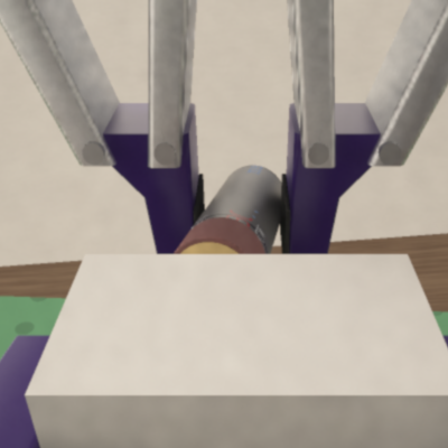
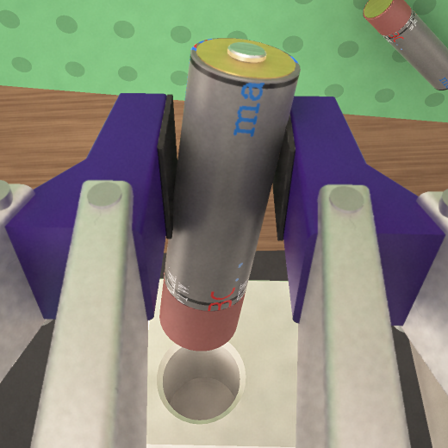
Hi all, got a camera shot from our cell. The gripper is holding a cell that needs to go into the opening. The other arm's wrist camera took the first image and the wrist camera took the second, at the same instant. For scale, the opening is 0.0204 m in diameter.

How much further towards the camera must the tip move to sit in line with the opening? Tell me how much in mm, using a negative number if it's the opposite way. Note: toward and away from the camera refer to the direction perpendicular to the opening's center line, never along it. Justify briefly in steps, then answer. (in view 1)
View 1: tip at (211, 284), opening at (206, 348)
View 2: tip at (198, 317), opening at (201, 375)
Let g be the gap along the axis, d the offset away from view 1's camera, and s the offset to the right in view 1
s ≈ 0.0 mm
In view 1 it looks 12.5 mm out along the axis: 0.58 g - 0.82 d = 12.5
In view 2 it looks 12.3 mm out along the axis: 0.42 g + 0.91 d + 0.02 s = 12.3
Solving: g = 24.6 mm, d = 2.2 mm
=> 2.2
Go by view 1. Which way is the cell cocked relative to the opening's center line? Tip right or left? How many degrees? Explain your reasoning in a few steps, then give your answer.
Tip at (211, 284)
50 mm back along its center line: (246, 213)
If it were straight, that would be at (220, 186)
The difference has a component of 29.0 px right
At about 3.89 px/mm, that's 29.0 / 3.89 = 7.5 mm
Its tail end leans asin(7.5 / 50) = 9° that way, so its tip points left
=> 9° left
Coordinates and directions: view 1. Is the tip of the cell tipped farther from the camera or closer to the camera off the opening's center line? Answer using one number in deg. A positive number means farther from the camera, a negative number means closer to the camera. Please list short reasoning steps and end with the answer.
Tip at (211, 284)
50 mm back along its center line: (246, 213)
If it were straight, that would be at (220, 186)
The difference has a component of 23.1 px farther from the camera
At about 3.78 px/mm, that's 23.1 / 3.78 = 6.1 mm
Its tail end leans asin(6.1 / 50) = 7° that way, so its tip points closer to the camera
=> -7
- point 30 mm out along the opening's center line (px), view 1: (213, 260)
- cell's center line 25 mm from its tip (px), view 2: (213, 237)
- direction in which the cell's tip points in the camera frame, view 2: [-0.15, 0.85, 0.51]
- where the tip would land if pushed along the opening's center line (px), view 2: (200, 367)
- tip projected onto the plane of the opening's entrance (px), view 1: (205, 359)
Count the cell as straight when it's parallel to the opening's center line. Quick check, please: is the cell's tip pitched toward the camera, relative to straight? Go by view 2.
Yes
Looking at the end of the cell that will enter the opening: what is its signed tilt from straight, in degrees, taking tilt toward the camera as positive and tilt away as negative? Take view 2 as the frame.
7°
